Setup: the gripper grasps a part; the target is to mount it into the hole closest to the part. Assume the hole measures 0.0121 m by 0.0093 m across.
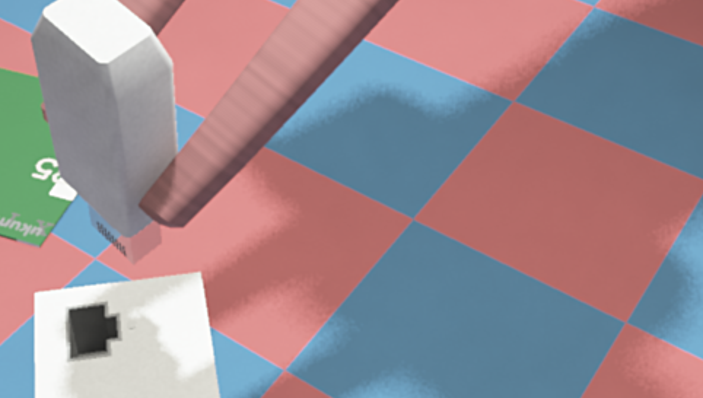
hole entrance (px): (87, 331)
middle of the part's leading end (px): (126, 234)
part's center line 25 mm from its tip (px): (115, 151)
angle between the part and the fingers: 58°
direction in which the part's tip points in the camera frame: [-0.04, 0.59, 0.80]
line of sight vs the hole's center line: 39°
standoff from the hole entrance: 26 mm
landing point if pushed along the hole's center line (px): (139, 324)
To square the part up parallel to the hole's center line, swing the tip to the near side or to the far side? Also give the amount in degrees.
near side, 11°
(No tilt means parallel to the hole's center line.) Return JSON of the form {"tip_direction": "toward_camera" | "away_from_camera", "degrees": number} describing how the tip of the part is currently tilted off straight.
{"tip_direction": "away_from_camera", "degrees": 11}
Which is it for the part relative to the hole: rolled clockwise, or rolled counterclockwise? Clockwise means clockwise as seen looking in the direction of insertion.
counterclockwise
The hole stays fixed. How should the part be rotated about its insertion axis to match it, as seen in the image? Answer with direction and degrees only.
clockwise 36 degrees
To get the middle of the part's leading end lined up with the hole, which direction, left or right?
left
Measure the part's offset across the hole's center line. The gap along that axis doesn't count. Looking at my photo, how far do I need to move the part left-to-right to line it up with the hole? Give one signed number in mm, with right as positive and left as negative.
-10 mm
